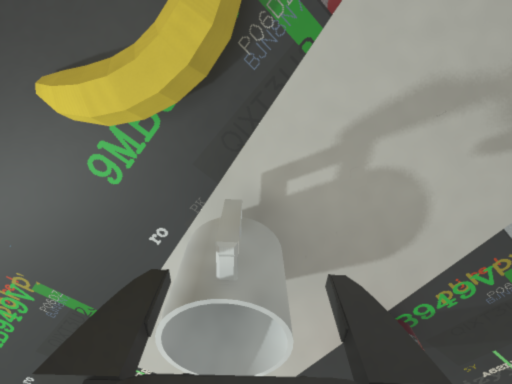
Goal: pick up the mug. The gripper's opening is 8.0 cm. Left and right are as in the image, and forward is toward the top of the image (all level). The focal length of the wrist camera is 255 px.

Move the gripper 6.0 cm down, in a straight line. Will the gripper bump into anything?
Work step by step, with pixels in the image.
Path of the gripper's tip: (248, 277) to (251, 213)
Height above the table: 7.8 cm to 1.8 cm
After 5.3 cm, the body of the gripper hits the mug at (224, 298).
Answer: Yes
